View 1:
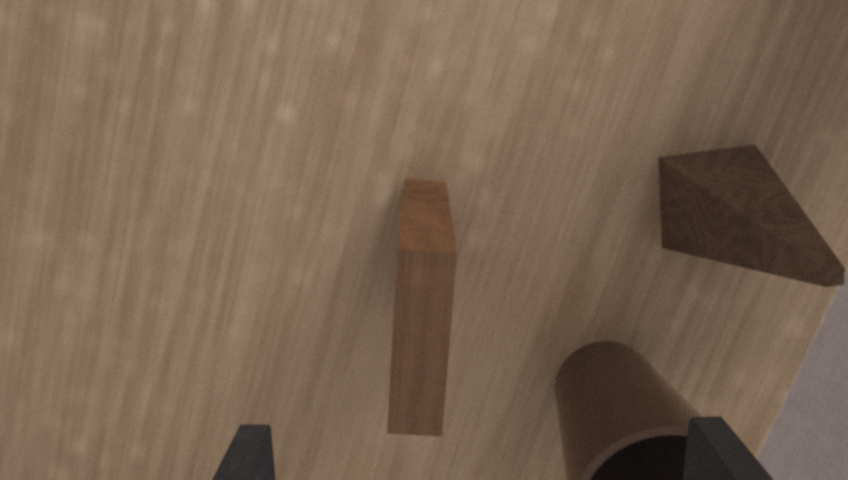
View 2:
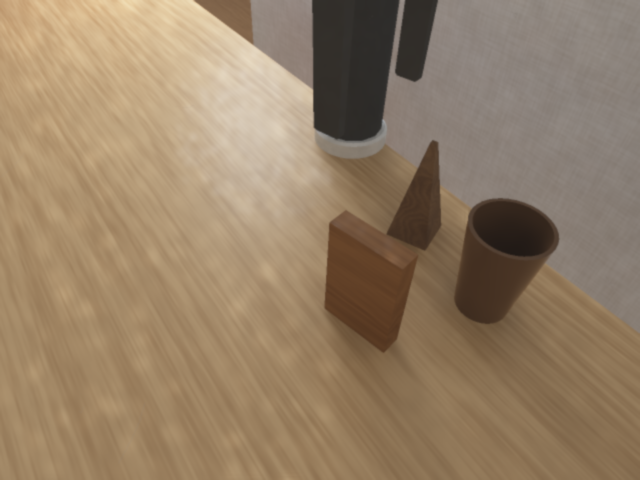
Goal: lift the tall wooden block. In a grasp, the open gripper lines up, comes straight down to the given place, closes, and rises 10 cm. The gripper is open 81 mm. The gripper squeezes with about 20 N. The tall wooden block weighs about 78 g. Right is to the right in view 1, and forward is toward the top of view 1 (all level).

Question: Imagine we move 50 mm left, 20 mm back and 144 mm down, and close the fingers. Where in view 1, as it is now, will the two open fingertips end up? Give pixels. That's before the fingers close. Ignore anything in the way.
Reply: [219, 291] and [426, 287]

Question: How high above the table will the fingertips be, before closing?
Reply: 55 mm

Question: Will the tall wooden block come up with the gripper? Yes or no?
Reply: No

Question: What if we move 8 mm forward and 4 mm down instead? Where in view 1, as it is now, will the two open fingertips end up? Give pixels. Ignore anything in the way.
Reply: [275, 412] and [682, 405]

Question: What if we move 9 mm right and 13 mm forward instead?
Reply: [316, 400] and [739, 392]

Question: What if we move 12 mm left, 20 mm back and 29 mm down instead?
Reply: [250, 460] and [585, 455]
